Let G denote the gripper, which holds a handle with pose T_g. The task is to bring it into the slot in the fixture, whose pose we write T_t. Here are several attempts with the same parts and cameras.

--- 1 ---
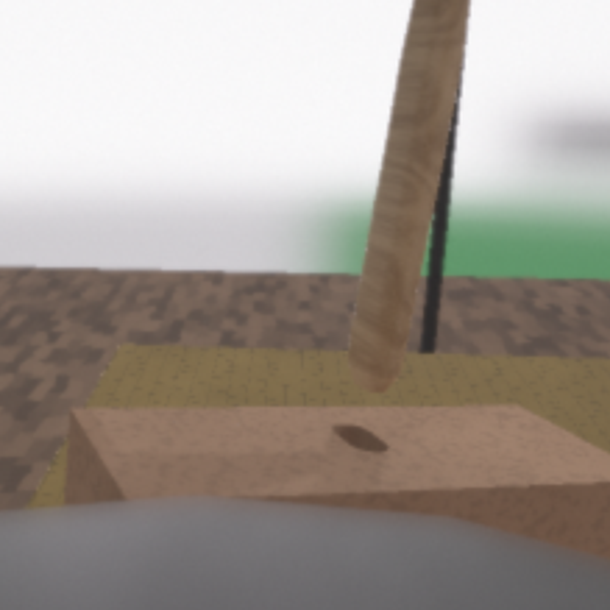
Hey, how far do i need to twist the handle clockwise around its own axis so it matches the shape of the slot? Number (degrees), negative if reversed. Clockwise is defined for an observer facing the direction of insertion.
0
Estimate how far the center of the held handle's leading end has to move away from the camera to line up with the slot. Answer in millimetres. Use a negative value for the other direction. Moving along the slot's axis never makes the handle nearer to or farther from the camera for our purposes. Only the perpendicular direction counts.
0.0
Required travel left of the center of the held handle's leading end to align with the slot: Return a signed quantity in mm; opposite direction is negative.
0.0
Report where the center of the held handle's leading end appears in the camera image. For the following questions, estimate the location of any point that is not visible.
(369, 386)
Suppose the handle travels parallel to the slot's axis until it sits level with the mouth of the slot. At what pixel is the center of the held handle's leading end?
(359, 437)
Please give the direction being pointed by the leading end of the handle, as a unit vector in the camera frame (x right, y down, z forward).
[-0.11, 0.93, 0.35]
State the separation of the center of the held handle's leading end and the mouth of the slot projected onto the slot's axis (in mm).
10.1 mm

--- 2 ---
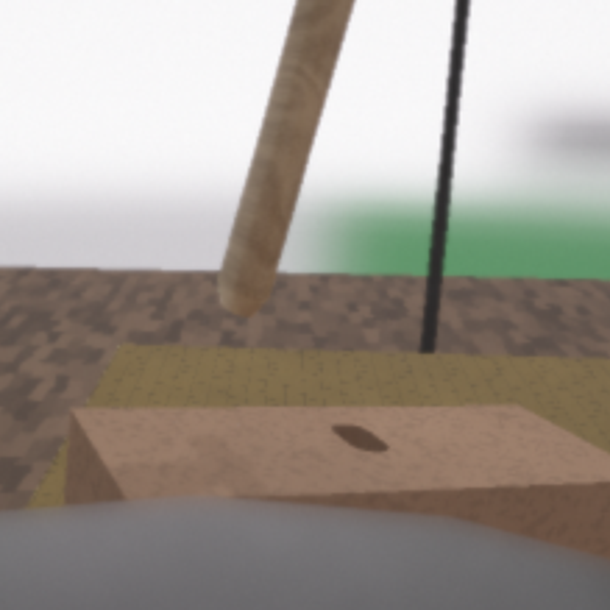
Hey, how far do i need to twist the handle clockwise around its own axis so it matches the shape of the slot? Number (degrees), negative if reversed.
-1
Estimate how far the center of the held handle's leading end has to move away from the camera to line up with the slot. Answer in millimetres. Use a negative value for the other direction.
10.7
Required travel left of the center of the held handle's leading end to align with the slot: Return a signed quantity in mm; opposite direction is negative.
-25.0
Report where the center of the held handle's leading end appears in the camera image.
(236, 311)
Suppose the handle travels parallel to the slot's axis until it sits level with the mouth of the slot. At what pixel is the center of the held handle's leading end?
(220, 435)
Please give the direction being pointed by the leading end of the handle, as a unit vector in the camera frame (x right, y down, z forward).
[-0.26, 0.92, 0.29]
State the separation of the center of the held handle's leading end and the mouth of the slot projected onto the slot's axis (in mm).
22.7 mm

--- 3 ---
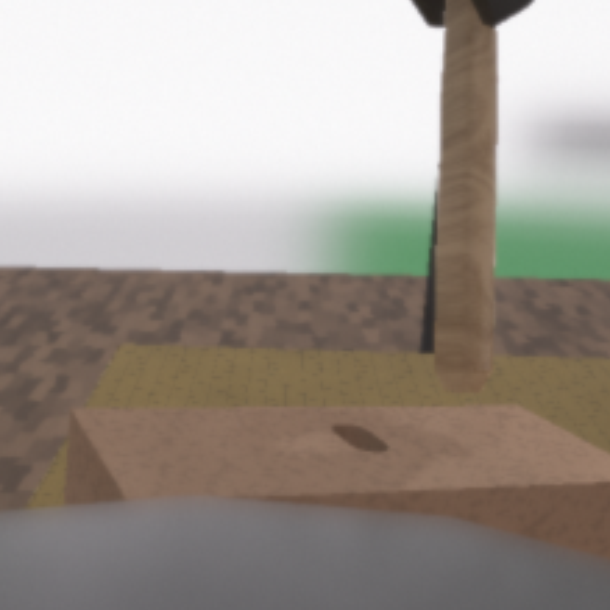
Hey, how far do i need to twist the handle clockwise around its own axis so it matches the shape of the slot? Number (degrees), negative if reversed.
0
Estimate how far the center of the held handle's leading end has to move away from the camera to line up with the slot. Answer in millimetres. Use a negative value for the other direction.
-8.5
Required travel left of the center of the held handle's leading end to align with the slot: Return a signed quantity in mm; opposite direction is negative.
16.7
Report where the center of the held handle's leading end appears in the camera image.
(462, 391)
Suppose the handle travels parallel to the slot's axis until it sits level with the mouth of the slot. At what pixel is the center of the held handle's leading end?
(451, 441)
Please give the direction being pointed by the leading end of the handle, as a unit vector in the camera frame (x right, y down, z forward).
[0.00, 1.00, 0.07]
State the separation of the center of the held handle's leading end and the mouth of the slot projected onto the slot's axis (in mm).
9.9 mm

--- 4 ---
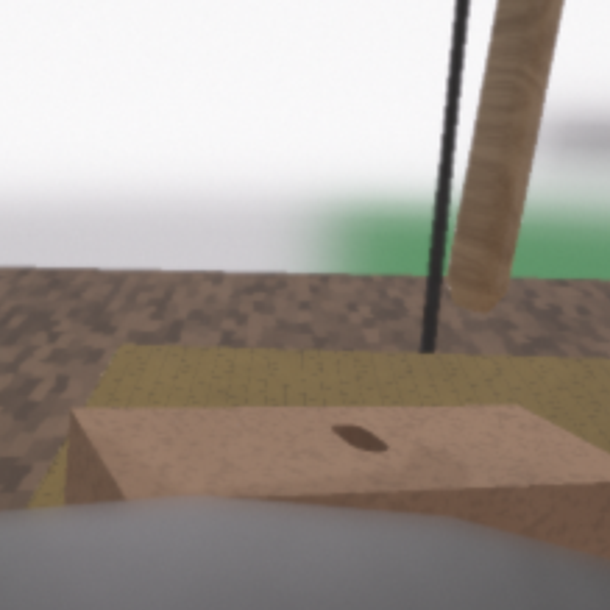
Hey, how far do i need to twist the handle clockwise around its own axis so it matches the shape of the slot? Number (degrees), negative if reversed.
1
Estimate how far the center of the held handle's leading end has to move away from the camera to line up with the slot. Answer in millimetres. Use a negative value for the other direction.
-4.3
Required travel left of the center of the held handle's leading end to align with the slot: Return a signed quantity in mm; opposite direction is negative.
14.9
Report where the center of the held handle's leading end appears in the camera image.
(471, 307)
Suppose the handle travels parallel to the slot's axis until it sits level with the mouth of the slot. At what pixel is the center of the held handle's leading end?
(441, 446)
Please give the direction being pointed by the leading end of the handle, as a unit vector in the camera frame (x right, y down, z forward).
[-0.08, 0.94, 0.34]
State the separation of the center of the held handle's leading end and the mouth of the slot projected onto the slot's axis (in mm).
26.5 mm

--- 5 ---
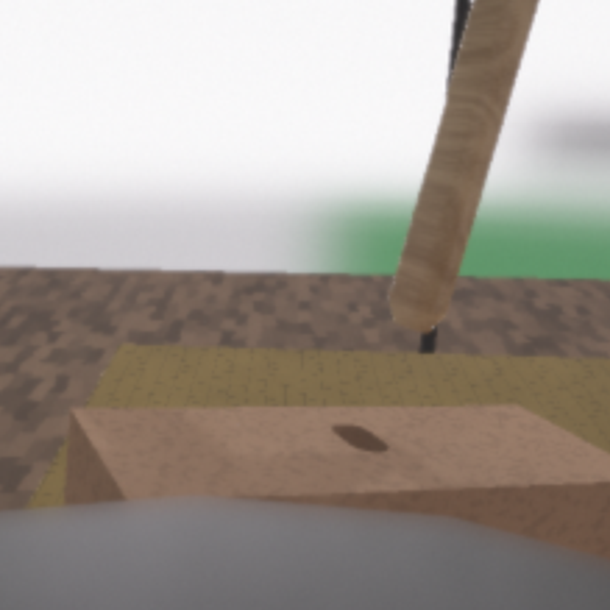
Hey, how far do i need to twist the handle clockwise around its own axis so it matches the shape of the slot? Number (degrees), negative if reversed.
2
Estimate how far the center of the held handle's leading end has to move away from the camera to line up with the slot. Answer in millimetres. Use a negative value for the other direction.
-3.4
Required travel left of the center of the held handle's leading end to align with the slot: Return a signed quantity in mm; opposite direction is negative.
5.3
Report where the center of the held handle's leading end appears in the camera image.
(410, 327)
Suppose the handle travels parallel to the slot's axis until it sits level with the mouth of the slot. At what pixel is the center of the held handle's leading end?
(388, 437)
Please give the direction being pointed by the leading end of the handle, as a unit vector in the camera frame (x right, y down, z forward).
[-0.22, 0.94, 0.27]
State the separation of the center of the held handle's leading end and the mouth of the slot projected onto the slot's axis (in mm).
21.4 mm

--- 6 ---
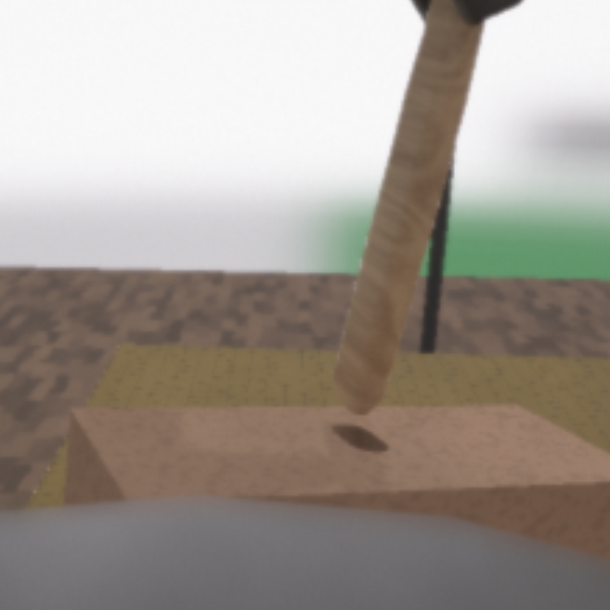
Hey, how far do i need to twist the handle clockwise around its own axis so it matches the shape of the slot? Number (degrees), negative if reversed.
2
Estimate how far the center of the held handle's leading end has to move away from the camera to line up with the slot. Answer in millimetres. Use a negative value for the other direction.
-3.9
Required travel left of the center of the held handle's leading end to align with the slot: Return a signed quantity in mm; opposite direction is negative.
-2.3
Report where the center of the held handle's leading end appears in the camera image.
(352, 405)
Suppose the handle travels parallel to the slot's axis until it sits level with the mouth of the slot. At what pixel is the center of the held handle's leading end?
(348, 428)
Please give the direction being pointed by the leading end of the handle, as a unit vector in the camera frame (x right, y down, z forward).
[-0.16, 0.87, 0.46]
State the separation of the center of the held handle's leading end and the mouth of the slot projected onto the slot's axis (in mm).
4.7 mm

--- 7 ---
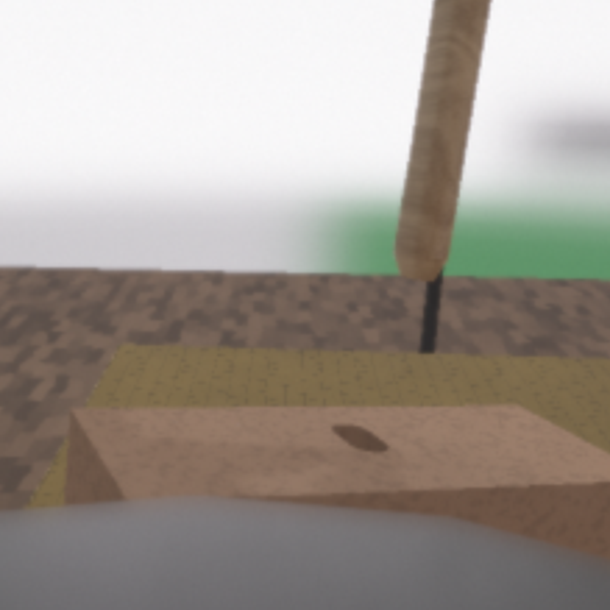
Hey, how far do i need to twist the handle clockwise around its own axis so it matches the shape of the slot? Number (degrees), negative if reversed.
-6
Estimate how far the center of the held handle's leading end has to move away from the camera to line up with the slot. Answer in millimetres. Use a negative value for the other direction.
-2.9
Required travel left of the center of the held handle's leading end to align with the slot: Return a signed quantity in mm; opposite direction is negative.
4.6
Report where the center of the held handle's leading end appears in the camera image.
(416, 278)
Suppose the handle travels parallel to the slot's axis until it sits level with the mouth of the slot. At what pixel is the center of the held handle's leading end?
(385, 437)
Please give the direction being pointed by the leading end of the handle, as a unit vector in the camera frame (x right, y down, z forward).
[-0.10, 0.96, 0.26]
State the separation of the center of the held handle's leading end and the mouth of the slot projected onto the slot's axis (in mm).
30.2 mm

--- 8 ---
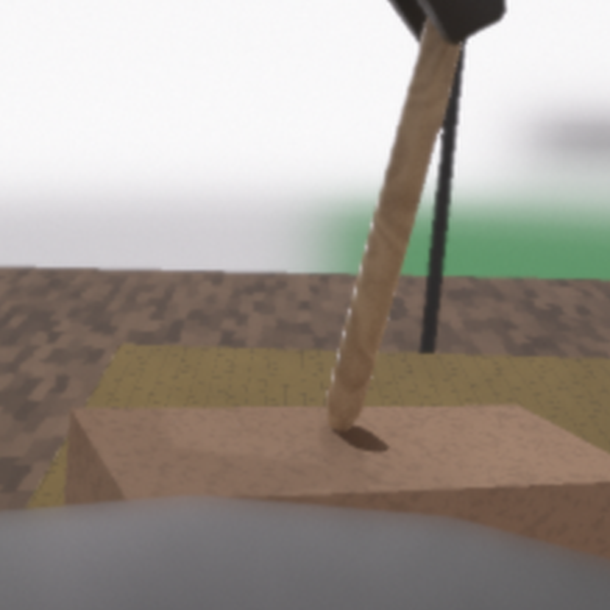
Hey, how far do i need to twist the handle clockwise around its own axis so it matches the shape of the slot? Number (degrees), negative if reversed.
-29
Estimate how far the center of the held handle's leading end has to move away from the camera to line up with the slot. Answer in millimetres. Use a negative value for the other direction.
-1.6
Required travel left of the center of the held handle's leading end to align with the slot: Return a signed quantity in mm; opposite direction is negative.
-4.2
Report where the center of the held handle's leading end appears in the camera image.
(339, 420)
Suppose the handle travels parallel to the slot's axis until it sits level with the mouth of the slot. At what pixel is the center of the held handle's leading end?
(337, 431)
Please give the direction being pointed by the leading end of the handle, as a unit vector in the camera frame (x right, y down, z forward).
[-0.16, 0.86, 0.48]
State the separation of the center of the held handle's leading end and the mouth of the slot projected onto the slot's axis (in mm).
2.1 mm
